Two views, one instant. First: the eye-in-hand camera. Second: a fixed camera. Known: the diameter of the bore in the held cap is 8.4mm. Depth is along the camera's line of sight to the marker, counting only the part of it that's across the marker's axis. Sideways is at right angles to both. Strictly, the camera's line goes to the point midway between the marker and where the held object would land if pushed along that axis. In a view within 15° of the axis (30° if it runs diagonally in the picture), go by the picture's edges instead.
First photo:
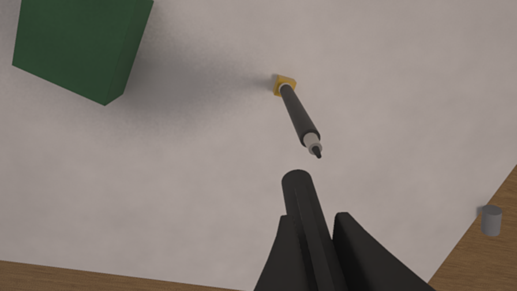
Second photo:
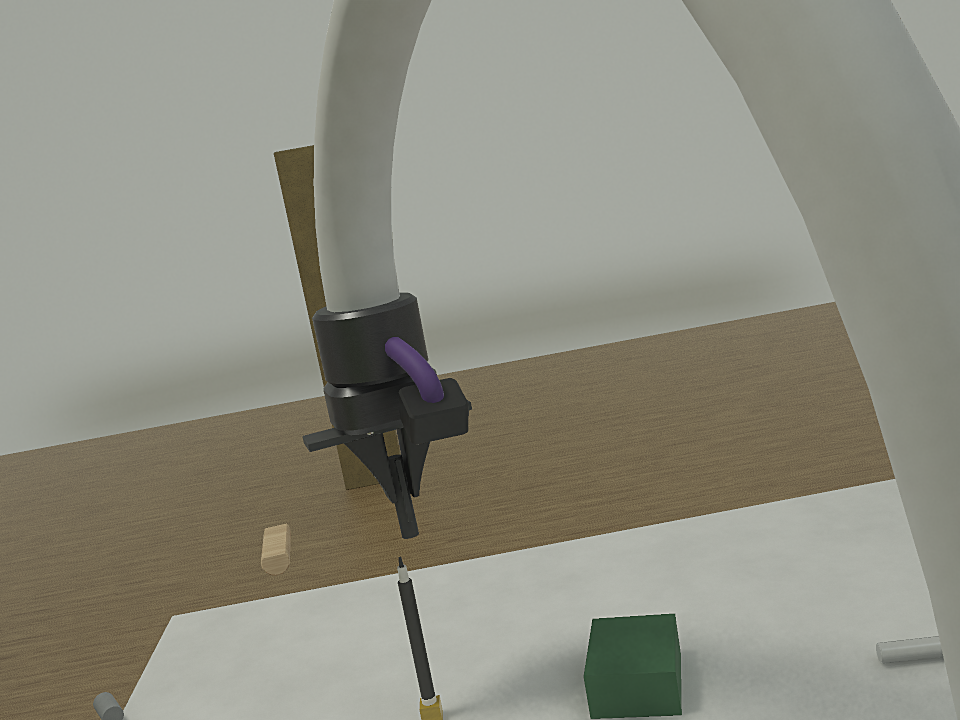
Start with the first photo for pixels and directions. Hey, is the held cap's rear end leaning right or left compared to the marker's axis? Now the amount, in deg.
left, 2°
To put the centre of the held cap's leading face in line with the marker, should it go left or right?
right
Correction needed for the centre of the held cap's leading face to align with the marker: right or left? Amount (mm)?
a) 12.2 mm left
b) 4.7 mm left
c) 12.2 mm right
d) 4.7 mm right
c
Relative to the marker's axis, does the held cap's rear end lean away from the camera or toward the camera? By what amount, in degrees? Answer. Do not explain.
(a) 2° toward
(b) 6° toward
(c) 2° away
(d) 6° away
d
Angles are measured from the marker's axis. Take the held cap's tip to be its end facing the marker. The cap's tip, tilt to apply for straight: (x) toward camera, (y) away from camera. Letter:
y
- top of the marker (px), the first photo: (319, 156)
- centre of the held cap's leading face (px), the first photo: (296, 181)
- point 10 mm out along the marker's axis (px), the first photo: (325, 168)
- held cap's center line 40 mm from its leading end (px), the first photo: (319, 276)
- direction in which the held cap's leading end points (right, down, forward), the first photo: [-0.04, -0.53, 0.85]
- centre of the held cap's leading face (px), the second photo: (410, 536)
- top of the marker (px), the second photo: (399, 557)
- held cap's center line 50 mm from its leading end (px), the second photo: (395, 467)
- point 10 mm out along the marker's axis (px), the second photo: (397, 544)
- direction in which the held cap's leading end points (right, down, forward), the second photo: [0.20, 0.97, 0.12]
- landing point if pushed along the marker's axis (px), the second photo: (413, 550)
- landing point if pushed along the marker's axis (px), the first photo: (292, 166)
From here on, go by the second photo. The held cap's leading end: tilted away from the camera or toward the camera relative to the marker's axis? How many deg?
toward, 6°
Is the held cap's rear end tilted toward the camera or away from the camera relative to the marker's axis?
away
